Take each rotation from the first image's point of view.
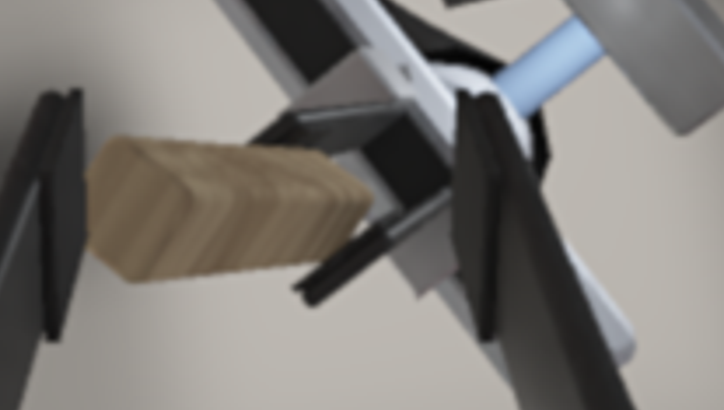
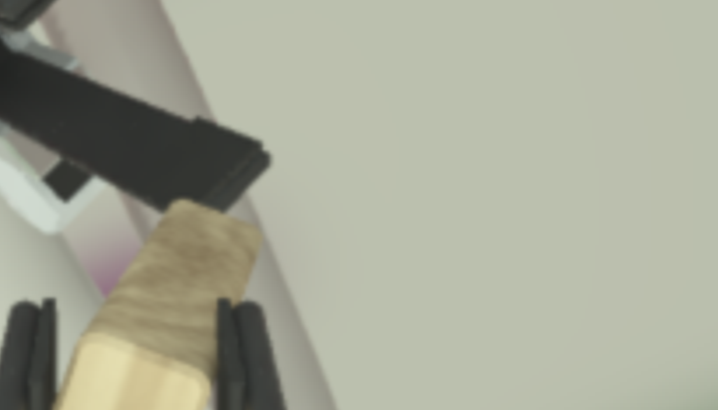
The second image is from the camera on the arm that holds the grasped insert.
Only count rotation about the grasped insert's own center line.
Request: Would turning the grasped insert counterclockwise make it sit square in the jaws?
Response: no
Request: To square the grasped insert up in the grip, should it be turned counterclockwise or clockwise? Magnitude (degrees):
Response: 19° clockwise
